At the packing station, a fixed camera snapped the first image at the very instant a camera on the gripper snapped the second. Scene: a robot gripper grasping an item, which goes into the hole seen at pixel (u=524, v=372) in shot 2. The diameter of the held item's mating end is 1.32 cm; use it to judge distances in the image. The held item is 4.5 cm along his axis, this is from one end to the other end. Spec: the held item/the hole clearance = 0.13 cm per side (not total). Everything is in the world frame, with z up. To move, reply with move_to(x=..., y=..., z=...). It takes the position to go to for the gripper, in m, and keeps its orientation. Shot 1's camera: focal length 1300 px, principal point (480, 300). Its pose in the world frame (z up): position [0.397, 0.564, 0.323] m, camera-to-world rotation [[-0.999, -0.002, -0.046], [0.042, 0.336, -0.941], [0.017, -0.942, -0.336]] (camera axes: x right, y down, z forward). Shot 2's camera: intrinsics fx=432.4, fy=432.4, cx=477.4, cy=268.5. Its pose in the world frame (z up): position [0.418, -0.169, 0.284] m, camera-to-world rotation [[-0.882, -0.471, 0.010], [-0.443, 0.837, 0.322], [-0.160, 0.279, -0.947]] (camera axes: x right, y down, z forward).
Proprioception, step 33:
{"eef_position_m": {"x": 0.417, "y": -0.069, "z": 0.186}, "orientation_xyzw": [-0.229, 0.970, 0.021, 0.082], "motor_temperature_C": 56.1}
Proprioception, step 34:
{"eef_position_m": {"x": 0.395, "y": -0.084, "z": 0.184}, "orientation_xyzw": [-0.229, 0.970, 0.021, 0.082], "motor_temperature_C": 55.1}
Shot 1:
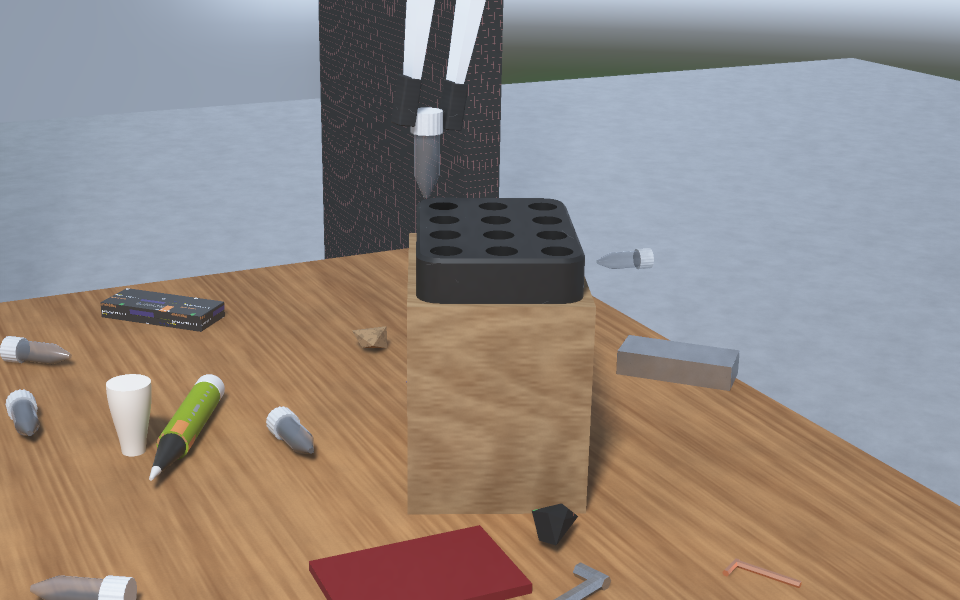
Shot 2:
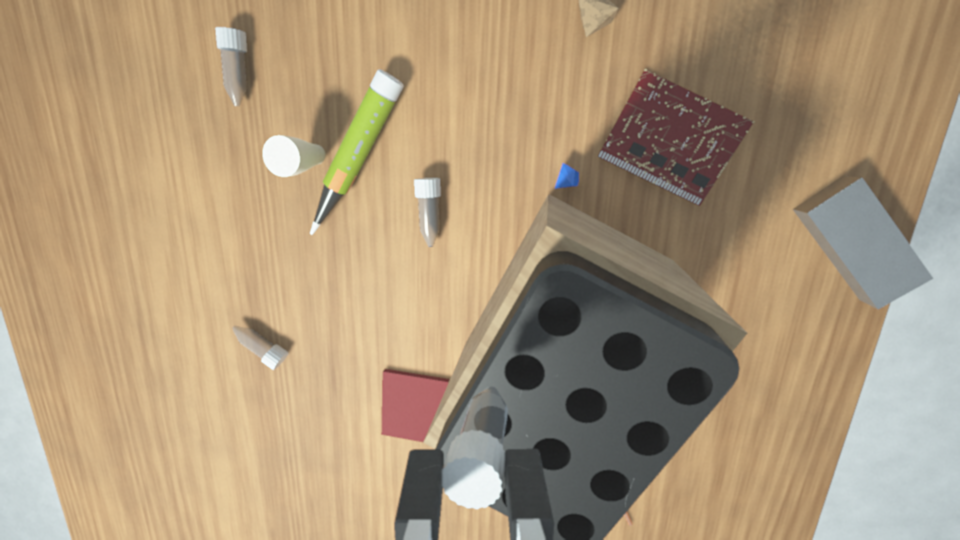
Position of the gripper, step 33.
{"x": 0.417, "y": -0.069, "z": 0.186}
